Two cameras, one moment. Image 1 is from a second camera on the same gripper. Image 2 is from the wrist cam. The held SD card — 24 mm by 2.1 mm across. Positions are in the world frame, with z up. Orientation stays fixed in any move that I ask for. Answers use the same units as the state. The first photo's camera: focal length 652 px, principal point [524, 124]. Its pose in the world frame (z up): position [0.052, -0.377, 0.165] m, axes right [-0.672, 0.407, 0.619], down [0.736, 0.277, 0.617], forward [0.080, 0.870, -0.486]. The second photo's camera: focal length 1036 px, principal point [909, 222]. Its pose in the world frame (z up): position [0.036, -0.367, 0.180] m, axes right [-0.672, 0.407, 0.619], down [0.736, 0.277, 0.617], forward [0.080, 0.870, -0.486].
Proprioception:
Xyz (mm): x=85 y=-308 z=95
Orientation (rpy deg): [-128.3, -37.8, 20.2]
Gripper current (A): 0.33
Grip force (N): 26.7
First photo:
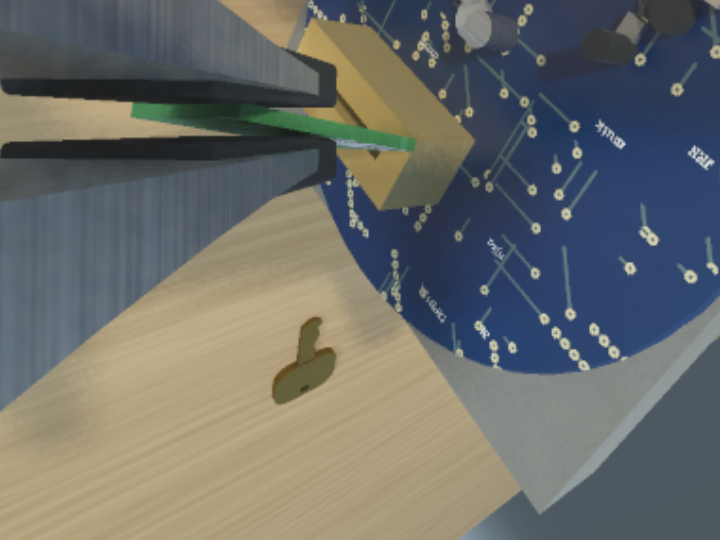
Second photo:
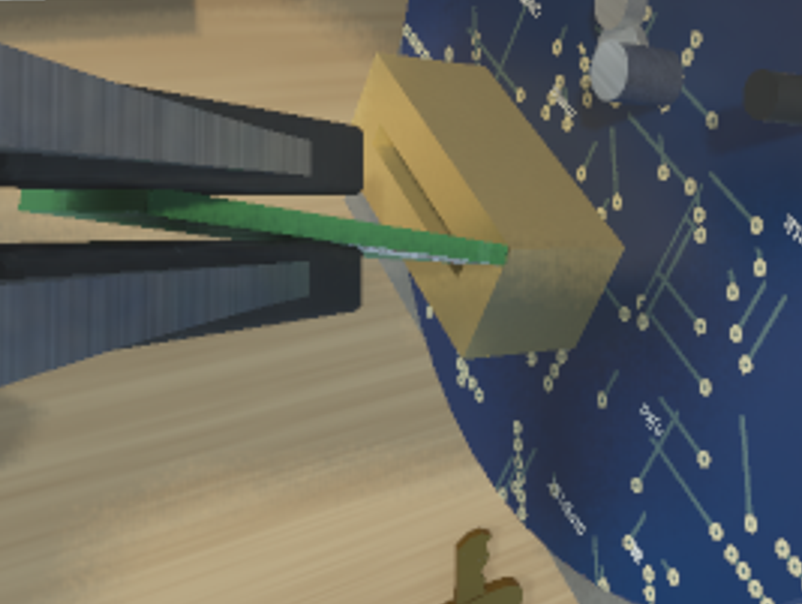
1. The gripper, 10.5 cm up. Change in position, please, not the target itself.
x=0 y=0 z=105

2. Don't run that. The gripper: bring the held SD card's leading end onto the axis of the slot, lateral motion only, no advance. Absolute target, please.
x=85 y=-308 z=86

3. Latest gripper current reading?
0.33 A
